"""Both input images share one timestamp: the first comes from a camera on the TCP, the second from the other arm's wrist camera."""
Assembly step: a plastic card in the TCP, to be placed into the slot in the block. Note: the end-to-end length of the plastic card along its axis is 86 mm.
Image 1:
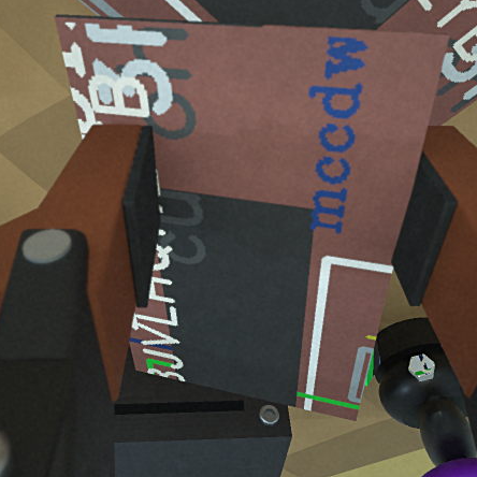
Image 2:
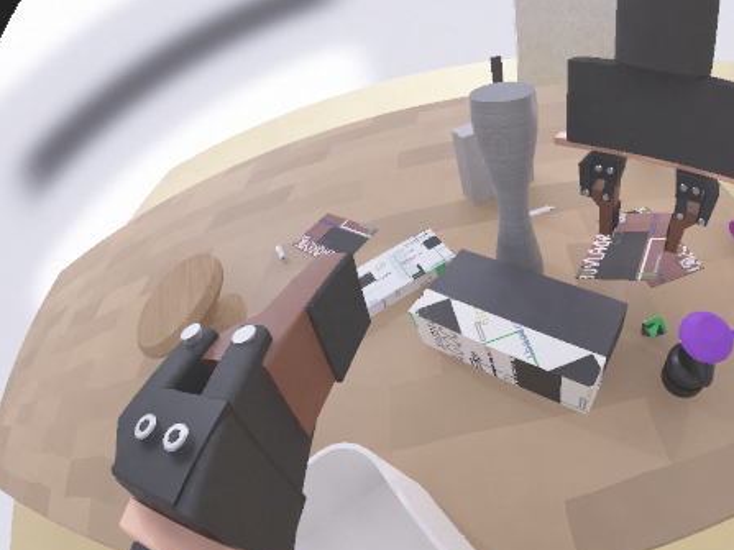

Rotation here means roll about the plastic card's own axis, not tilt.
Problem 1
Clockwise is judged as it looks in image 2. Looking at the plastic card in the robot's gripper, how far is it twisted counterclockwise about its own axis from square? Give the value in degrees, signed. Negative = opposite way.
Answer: +16

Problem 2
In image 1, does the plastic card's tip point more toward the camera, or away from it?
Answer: away

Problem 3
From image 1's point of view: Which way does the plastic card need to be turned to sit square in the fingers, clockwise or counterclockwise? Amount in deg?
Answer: 16° counterclockwise

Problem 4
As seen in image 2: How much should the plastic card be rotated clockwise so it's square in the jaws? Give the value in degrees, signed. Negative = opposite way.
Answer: +16

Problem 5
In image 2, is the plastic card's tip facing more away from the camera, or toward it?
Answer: toward
